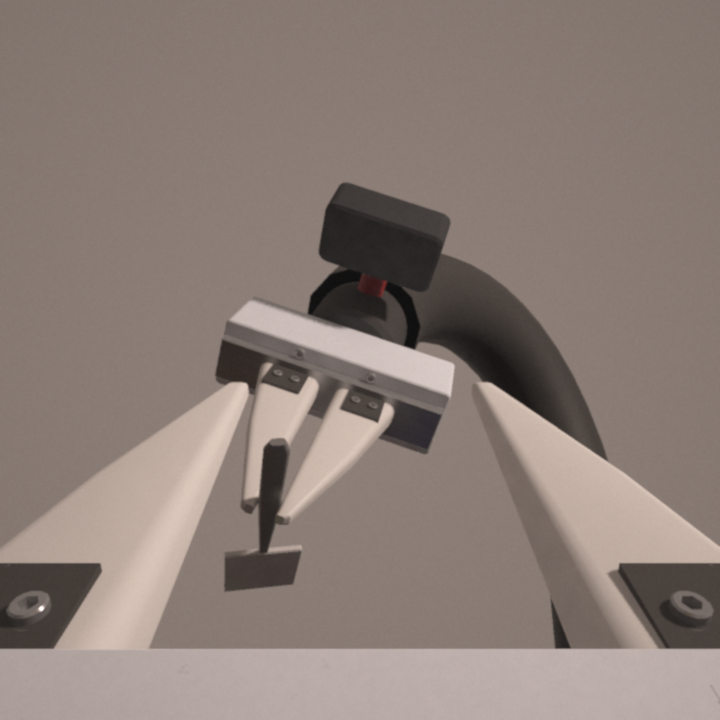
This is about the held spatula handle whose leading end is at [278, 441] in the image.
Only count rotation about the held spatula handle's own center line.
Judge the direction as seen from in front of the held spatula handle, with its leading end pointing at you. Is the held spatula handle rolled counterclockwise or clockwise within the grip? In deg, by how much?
26° counterclockwise
